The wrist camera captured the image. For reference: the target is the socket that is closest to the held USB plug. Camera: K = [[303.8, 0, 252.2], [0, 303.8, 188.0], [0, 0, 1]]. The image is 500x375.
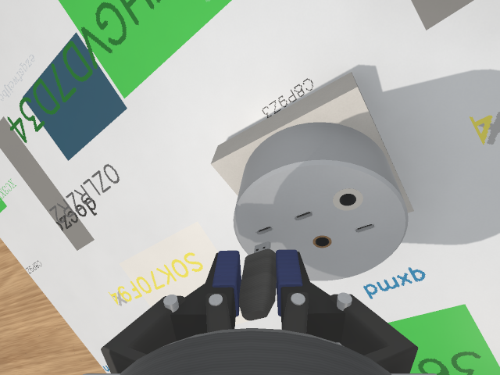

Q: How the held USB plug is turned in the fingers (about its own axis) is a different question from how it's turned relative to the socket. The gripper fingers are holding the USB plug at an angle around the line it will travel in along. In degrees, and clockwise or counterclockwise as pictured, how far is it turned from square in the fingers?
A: 31 degrees, counterclockwise

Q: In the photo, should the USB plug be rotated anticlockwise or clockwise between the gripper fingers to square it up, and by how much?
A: It should be rotated 31° clockwise between the fingers.

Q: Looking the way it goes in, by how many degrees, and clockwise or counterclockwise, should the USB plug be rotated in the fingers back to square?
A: It should be rotated 31° clockwise back to square.
